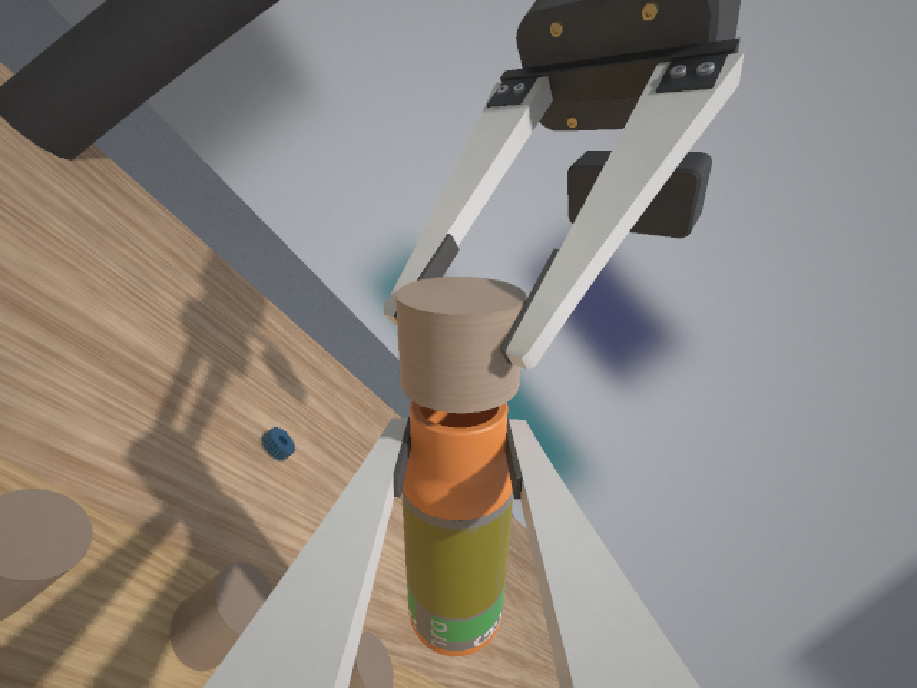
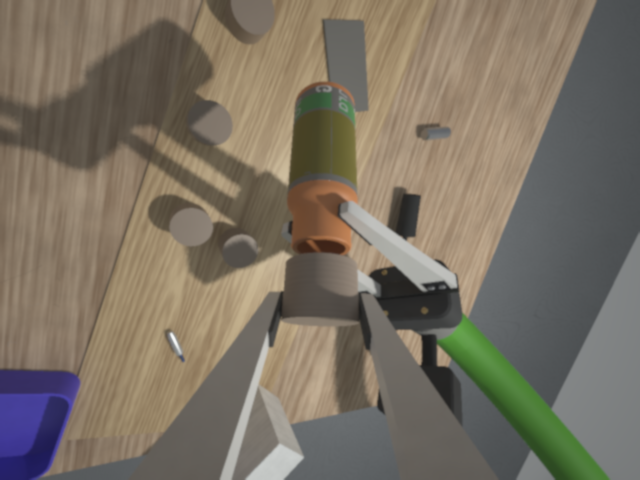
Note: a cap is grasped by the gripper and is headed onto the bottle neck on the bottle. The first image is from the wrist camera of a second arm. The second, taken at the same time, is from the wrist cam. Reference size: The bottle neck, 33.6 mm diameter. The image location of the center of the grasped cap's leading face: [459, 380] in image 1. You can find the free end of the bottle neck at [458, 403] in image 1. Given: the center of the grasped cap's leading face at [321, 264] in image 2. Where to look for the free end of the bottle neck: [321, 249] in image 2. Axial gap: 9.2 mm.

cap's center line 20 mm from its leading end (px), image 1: [460, 324]
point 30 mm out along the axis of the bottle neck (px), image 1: [460, 321]
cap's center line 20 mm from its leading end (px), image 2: [320, 301]
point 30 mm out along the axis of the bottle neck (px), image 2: [319, 303]
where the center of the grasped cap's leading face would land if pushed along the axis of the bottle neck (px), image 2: [321, 249]
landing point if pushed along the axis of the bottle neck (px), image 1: [459, 404]
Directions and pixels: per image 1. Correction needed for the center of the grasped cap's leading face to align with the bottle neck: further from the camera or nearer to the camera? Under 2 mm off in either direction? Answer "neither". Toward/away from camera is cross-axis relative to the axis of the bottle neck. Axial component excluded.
neither
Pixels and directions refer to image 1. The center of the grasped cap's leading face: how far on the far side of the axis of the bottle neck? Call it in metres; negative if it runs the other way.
0.000
